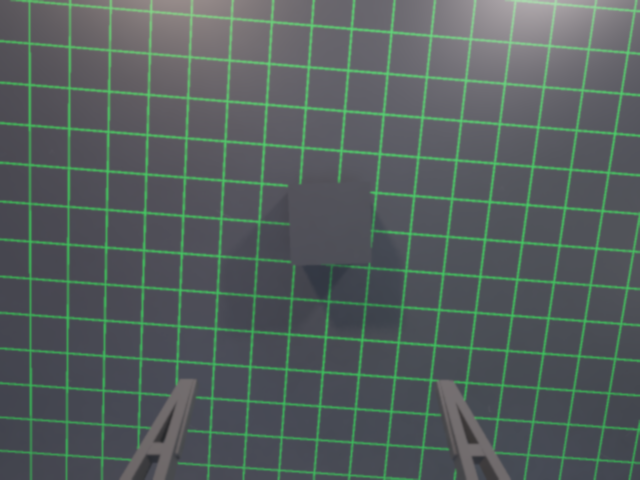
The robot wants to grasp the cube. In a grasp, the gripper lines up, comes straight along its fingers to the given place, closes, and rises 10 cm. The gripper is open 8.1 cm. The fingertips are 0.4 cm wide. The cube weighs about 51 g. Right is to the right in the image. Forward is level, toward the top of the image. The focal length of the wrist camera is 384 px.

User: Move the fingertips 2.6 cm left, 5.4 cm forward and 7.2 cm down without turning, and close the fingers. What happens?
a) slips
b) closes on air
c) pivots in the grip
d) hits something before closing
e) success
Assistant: d

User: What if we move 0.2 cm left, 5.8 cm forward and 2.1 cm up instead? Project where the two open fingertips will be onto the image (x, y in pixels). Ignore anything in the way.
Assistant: (157, 214) and (456, 216)

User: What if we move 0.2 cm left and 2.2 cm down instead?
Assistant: (211, 355) and (414, 356)

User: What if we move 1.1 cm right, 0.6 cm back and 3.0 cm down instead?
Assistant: (245, 360) and (438, 361)

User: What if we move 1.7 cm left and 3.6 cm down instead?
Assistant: (186, 342) and (372, 343)

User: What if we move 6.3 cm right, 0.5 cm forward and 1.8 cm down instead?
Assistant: (374, 346) and (582, 347)

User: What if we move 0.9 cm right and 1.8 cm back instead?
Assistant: (226, 431) and (460, 432)

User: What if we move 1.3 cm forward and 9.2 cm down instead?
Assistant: (247, 283) and (387, 284)

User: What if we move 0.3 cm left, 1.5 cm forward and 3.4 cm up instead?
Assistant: (141, 389) and (465, 390)
